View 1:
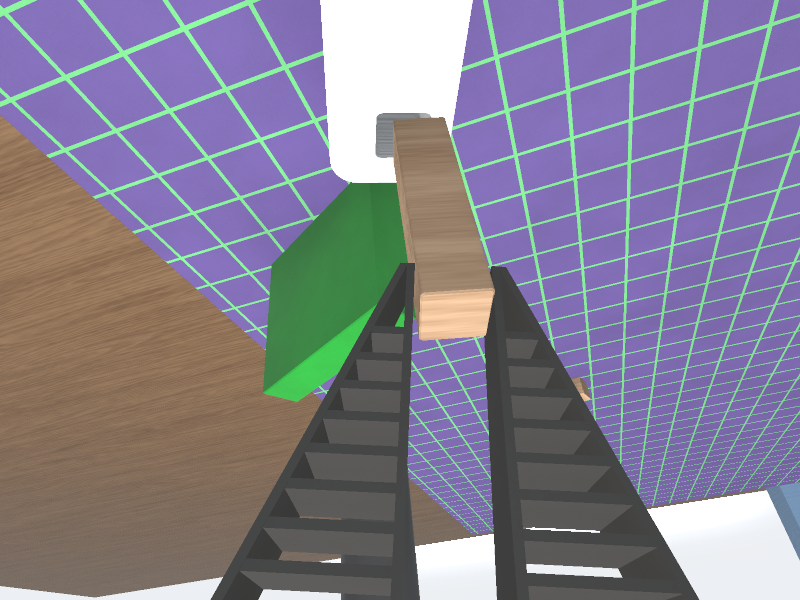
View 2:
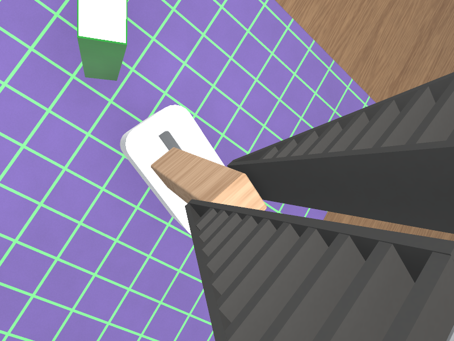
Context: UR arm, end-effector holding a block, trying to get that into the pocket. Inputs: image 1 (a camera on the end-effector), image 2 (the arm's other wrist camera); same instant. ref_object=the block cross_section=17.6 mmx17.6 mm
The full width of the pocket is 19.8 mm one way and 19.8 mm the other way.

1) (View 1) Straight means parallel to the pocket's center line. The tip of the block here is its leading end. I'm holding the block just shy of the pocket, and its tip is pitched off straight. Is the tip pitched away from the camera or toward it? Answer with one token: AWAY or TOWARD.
AWAY
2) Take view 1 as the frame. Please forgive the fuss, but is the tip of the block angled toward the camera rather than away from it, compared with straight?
No
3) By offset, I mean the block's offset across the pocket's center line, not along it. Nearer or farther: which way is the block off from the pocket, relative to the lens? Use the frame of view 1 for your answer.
Nearer
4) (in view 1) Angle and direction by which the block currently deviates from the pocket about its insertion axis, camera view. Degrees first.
3° counterclockwise
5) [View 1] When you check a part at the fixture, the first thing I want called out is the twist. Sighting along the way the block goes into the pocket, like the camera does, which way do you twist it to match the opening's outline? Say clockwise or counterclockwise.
clockwise
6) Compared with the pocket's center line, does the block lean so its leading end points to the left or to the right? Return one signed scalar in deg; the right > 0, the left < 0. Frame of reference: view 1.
-1
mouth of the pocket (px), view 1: (402, 138)
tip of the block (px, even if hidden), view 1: (418, 141)
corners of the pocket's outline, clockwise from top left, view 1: (376, 115), (432, 115), (426, 159), (375, 159)
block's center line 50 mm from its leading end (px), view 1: (438, 235)
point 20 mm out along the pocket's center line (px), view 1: (408, 175)
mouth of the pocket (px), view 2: (164, 152)
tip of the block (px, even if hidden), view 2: (171, 167)
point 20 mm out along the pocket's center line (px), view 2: (171, 152)
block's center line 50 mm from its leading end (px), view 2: (204, 187)
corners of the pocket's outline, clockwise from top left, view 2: (141, 148), (167, 129), (186, 155), (160, 174)
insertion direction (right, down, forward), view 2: [-0.39, -0.08, 0.92]
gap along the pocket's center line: 11.8 mm
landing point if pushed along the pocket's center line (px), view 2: (166, 166)
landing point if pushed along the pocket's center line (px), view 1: (415, 120)
